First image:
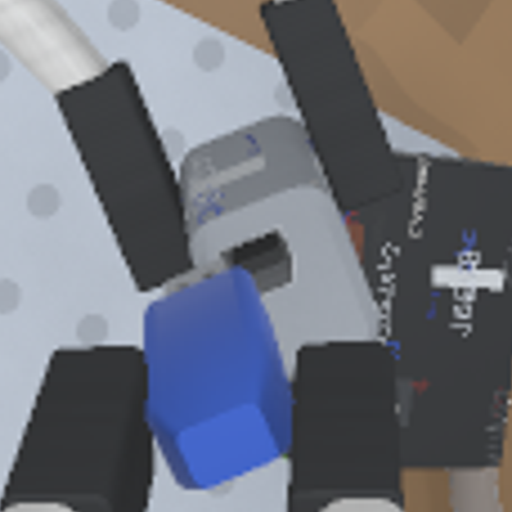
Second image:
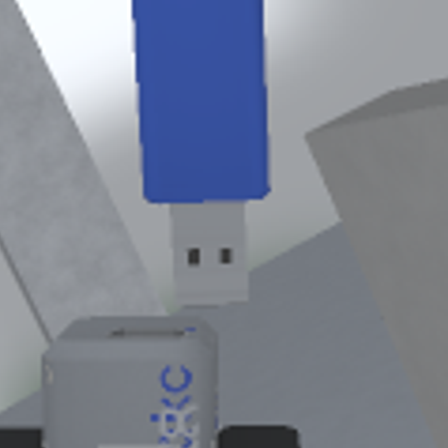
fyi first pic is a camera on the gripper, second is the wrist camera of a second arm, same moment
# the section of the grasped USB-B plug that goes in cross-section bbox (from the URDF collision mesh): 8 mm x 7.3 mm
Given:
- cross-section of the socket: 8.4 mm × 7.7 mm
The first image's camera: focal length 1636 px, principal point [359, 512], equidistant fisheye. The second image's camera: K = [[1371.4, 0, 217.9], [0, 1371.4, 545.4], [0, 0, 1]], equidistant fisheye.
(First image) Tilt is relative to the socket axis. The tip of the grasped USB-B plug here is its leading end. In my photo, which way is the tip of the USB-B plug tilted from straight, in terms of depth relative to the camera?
Away from the camera
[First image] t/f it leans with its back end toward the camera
true
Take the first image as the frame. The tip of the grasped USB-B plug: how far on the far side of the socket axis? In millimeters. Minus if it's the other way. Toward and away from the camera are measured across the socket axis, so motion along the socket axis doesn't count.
0.5
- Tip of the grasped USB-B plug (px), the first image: [204, 295]
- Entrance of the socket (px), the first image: [260, 265]
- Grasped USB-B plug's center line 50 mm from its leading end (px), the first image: [225, 434]
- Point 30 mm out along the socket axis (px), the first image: [287, 379]
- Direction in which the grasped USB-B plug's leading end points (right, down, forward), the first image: [-0.13, -0.39, 0.91]
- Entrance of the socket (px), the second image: [147, 333]
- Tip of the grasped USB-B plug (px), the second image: [212, 297]
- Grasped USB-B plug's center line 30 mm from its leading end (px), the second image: [199, 29]
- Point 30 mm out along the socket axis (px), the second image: [144, 68]
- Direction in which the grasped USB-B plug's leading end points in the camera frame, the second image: [0.05, 0.89, 0.45]
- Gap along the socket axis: 4.2 mm
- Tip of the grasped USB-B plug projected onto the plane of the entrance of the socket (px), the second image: [212, 334]
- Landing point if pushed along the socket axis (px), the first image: [202, 280]
